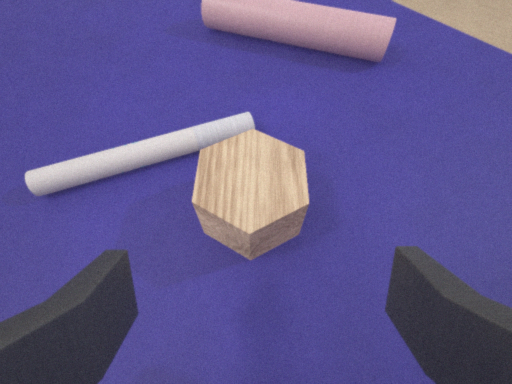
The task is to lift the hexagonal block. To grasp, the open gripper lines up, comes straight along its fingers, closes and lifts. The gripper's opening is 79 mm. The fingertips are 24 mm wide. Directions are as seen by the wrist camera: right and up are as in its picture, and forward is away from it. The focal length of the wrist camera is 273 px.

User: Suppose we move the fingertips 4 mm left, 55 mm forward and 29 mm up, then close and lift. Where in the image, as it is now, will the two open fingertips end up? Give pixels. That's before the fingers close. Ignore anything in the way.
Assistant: [174, 190] and [328, 188]

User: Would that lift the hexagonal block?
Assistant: Yes

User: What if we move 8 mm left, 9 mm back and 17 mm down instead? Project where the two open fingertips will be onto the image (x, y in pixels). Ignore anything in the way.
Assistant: [89, 356] and [375, 352]

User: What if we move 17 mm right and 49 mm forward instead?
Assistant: [212, 249] and [375, 247]

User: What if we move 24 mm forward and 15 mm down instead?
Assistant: [161, 300] and [359, 297]

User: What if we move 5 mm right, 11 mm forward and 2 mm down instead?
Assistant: [161, 277] and [386, 275]

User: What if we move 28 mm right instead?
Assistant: [224, 283] and [480, 280]

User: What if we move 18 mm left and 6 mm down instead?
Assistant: [73, 304] and [330, 301]

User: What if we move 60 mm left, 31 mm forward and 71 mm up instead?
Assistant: [22, 90] and [210, 88]
